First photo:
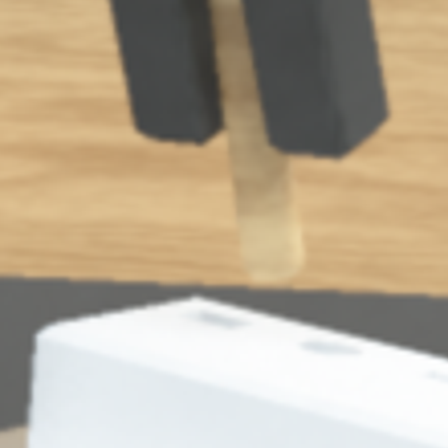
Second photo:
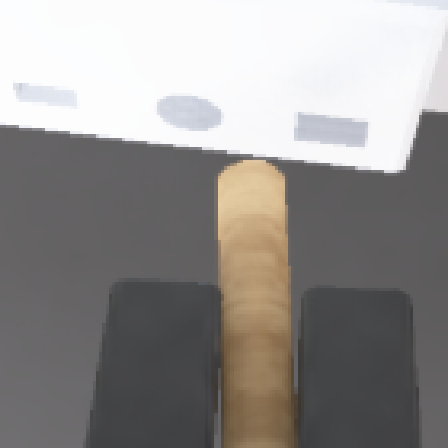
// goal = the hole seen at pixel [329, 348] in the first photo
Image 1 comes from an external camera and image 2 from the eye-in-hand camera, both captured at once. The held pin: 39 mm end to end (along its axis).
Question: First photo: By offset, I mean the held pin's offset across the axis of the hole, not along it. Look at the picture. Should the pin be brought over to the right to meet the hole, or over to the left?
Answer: right
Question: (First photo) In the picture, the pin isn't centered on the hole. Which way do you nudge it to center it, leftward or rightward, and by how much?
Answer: Rightward, 7 mm
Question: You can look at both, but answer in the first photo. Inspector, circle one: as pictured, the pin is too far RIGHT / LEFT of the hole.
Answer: Left
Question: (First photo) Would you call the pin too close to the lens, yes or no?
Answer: No
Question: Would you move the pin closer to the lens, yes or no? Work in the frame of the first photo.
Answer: Yes
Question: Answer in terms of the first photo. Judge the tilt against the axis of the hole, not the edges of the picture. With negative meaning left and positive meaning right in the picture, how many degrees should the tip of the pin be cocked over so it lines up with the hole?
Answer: -11°
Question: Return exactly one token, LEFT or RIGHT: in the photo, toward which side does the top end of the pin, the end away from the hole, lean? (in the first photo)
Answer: LEFT
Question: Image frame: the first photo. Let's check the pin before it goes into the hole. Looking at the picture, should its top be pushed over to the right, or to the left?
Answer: Right
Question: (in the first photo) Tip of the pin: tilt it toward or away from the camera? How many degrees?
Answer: Toward, 3°
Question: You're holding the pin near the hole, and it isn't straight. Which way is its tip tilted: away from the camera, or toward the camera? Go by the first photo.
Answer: away
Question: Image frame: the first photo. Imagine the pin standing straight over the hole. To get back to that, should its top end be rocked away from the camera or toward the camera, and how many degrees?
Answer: Away from the camera, 3 degrees.
